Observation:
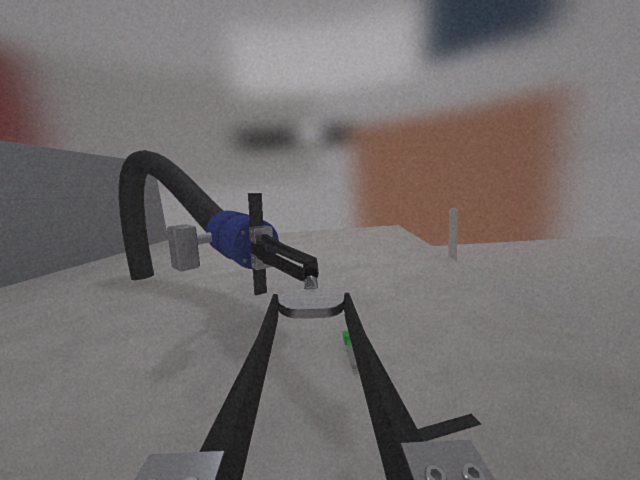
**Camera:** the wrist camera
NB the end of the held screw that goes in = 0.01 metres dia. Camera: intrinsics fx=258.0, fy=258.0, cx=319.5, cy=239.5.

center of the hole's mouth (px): [310, 273]
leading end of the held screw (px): [311, 281]
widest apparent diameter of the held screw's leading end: 13 px
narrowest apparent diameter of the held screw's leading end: 12 px
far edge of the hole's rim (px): [310, 279]
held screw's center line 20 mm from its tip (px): [311, 292]
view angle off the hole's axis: 19°
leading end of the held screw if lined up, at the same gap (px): [310, 281]
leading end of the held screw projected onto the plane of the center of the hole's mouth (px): [310, 273]
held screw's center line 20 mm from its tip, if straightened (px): [311, 292]
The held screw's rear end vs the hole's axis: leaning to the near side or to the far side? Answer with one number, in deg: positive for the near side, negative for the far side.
0
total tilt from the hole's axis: 0°
